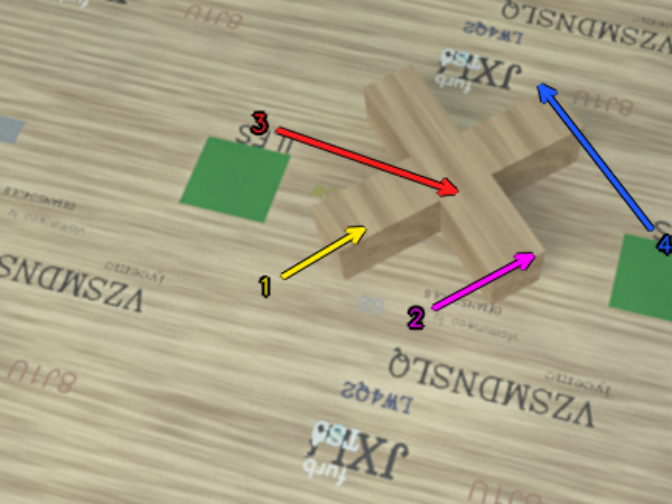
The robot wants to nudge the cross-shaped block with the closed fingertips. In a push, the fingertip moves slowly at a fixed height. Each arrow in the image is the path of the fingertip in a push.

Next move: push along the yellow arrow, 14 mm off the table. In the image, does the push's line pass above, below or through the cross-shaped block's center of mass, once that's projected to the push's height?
Through it

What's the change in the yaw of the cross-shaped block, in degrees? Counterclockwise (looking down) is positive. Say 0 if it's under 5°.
0
